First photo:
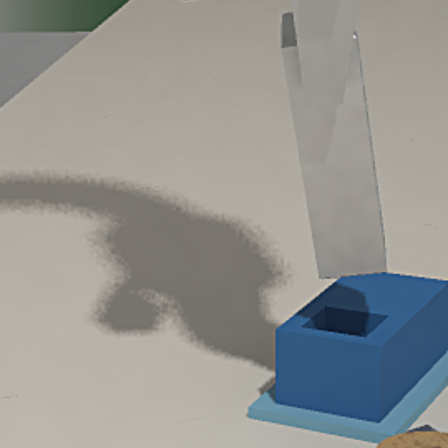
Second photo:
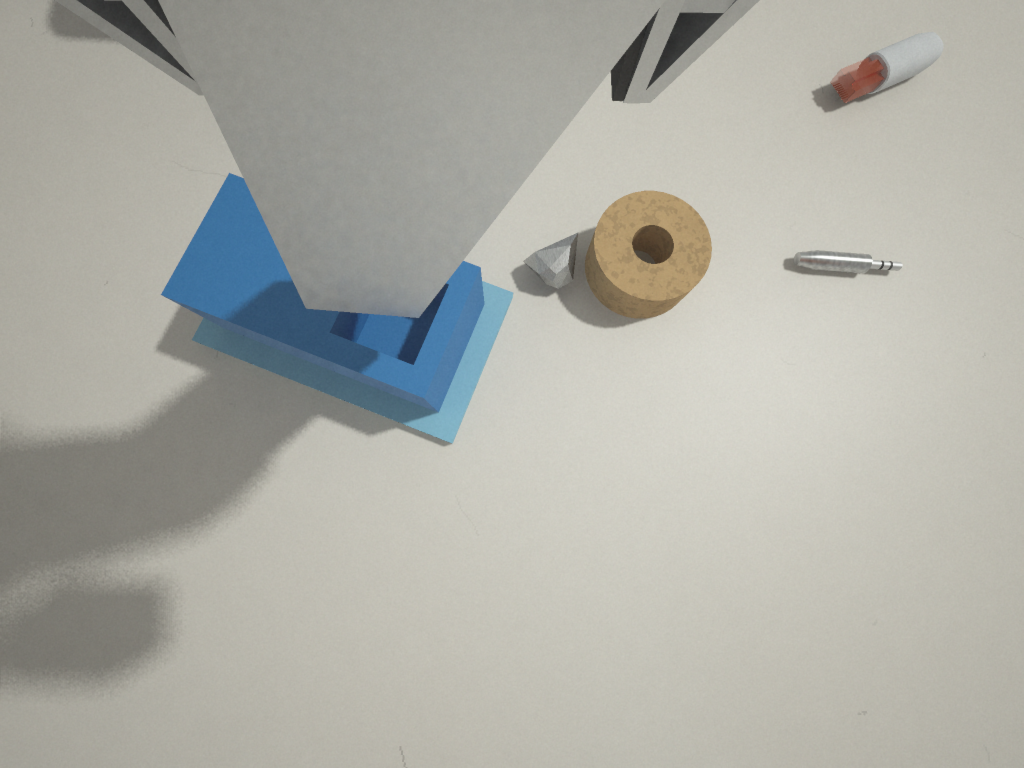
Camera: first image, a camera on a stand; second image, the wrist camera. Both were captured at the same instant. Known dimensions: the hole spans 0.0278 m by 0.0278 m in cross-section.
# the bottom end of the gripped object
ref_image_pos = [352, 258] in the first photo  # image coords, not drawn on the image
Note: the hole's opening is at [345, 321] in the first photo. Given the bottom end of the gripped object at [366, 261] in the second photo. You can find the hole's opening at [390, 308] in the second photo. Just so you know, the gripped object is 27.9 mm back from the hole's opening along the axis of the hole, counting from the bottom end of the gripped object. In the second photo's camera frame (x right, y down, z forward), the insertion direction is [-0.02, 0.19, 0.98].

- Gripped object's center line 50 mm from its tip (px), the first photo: [337, 156]
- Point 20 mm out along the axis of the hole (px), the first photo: [345, 276]
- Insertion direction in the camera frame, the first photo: [0.07, 0.95, 0.31]
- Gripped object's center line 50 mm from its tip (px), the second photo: [375, 171]
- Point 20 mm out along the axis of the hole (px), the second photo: [373, 282]
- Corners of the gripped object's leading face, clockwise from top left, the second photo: [316, 206], [417, 221], [413, 313], [312, 305]
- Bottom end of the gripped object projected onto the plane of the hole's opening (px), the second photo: [391, 300]
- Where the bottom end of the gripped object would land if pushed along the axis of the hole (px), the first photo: [351, 321]
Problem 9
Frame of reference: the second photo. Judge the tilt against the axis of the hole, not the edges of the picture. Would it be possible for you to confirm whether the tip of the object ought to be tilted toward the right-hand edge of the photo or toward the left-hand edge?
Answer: It ought to be tilted toward the right-hand edge.
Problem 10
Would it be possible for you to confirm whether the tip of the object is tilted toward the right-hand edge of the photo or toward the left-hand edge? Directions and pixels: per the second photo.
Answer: It is tilted toward the left-hand edge.
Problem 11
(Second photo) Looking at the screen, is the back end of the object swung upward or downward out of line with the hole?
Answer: downward
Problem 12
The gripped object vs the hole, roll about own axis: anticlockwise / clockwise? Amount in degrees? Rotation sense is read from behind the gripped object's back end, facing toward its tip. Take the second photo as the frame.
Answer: Anticlockwise, 21.1°
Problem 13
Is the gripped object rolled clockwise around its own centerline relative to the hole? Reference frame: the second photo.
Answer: No
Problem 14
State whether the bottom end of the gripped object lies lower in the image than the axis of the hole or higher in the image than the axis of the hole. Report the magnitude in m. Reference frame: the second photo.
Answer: Higher, 0.002 m
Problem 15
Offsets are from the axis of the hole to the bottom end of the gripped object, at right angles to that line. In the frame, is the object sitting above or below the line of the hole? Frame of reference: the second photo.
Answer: Above
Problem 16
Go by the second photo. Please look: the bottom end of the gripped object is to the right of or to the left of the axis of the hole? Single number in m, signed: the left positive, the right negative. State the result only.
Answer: 0.000
